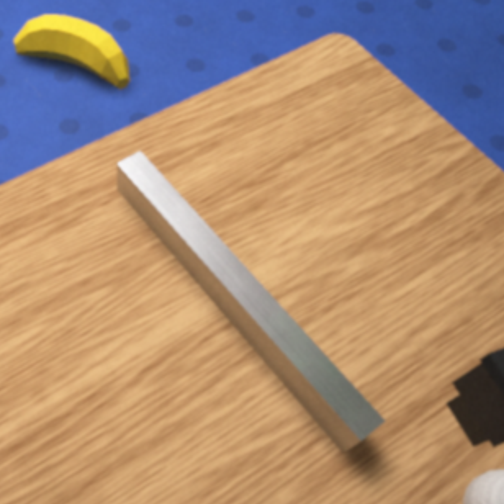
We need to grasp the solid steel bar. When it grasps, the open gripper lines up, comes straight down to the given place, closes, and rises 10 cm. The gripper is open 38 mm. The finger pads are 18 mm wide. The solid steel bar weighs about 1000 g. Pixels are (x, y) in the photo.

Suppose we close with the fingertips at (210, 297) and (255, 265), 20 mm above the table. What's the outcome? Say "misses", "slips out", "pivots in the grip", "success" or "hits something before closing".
success
